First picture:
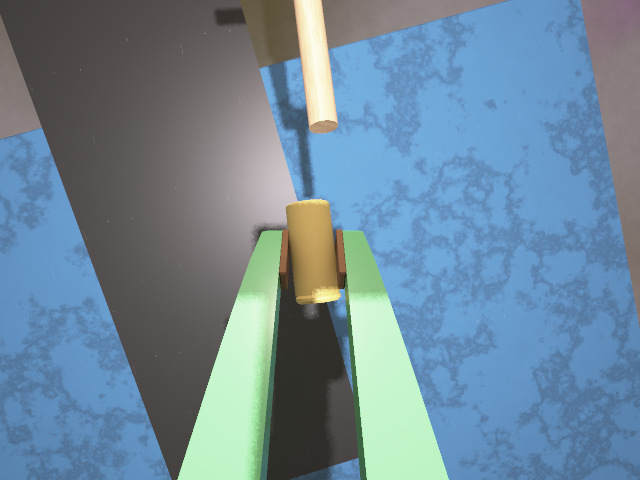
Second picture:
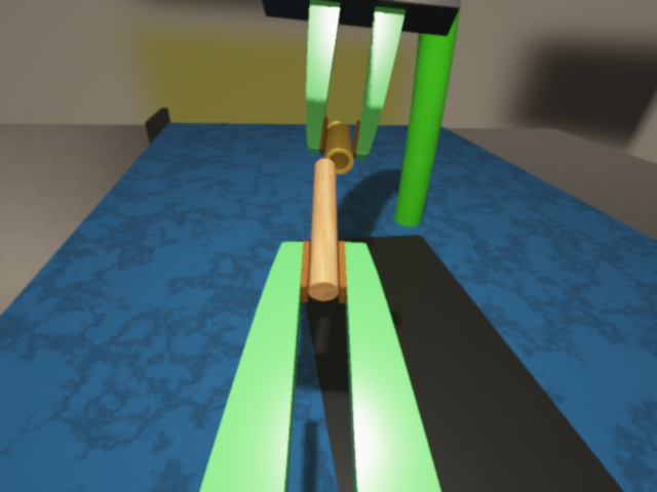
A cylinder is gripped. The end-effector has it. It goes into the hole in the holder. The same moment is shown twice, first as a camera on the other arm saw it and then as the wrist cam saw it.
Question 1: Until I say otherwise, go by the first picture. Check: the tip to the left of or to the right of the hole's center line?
right

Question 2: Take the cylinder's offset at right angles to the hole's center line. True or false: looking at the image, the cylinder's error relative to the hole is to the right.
True

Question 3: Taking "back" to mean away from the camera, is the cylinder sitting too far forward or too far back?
too far forward

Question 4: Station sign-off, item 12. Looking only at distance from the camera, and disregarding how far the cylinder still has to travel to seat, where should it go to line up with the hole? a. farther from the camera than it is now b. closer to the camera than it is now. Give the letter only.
a
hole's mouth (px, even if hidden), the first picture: [307, 204]
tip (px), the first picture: [323, 127]
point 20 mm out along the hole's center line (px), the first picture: [301, 153]
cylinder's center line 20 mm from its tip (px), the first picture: [316, 73]
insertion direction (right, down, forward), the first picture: [0.12, 0.99, -0.11]
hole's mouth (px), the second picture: [339, 162]
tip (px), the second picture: [324, 167]
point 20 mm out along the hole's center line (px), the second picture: [340, 182]
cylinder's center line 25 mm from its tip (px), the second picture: [324, 198]
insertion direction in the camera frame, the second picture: [0.00, -0.71, 0.71]
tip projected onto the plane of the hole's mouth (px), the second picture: [325, 143]
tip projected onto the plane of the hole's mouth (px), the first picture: [332, 194]
